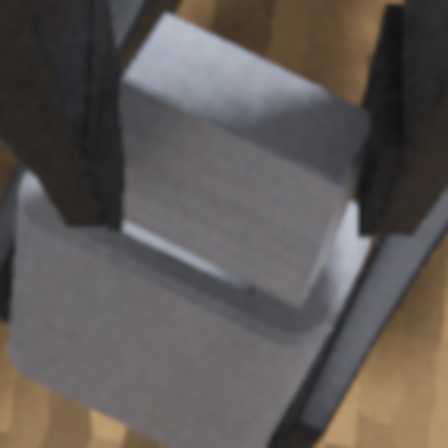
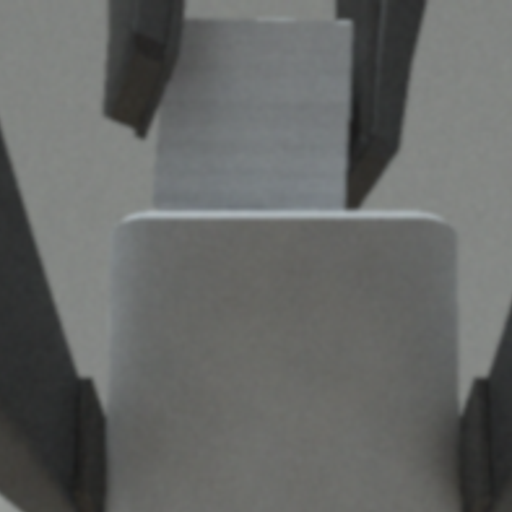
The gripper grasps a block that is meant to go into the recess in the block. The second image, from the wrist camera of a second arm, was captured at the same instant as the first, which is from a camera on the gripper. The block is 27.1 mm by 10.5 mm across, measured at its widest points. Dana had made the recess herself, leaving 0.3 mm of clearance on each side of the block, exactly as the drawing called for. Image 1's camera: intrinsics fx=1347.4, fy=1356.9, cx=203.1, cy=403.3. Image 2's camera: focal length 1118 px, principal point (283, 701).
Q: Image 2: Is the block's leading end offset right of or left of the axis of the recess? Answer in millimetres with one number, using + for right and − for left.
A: -6.9
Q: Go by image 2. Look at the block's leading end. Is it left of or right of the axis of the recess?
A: left
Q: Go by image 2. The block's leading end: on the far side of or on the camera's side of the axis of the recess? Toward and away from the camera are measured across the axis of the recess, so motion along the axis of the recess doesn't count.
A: far side
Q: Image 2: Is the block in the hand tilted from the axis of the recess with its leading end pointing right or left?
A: left
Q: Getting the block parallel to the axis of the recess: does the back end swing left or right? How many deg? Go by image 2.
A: 3.2° left
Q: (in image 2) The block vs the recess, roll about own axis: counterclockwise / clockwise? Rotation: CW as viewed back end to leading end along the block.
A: clockwise
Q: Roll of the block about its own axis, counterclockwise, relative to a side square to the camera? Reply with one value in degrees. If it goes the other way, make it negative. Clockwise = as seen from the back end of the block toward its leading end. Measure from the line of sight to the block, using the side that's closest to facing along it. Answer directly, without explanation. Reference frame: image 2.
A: -6.3
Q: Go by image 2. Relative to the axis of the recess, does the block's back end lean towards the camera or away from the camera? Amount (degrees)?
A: 2.1° away
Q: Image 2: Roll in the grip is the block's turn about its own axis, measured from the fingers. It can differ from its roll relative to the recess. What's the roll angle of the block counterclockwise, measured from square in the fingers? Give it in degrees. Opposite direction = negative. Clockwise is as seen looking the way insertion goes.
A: -25.0
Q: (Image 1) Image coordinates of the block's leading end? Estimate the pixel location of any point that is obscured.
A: (222, 231)
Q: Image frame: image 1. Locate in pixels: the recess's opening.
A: (179, 214)
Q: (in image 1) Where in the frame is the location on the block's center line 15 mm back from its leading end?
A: (236, 168)
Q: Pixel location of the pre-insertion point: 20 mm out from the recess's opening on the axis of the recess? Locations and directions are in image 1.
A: (202, 129)
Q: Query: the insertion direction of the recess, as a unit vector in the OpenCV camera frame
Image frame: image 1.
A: [-0.16, 0.39, 0.90]
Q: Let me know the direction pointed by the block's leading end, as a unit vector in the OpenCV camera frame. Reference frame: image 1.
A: [-0.10, 0.39, 0.92]
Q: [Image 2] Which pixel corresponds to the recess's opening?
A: (297, 263)
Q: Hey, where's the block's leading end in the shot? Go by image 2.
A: (249, 228)
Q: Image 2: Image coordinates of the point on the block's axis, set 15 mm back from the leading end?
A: (255, 133)
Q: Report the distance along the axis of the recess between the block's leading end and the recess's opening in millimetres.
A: 7.2 mm
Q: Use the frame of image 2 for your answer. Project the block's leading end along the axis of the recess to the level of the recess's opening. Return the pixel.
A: (249, 276)
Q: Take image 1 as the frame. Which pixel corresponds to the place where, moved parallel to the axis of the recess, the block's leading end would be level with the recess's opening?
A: (213, 259)
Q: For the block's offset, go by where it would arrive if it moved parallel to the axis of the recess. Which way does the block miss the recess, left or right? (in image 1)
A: right
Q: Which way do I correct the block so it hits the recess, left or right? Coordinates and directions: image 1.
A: left
